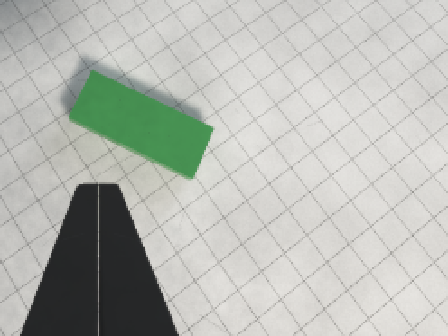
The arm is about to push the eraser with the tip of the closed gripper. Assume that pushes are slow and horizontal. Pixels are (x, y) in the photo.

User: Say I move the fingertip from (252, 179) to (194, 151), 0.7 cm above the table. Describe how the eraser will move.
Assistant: It slides along with almost no turn.

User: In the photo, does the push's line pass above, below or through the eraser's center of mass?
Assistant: Through it

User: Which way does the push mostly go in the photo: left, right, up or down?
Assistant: left
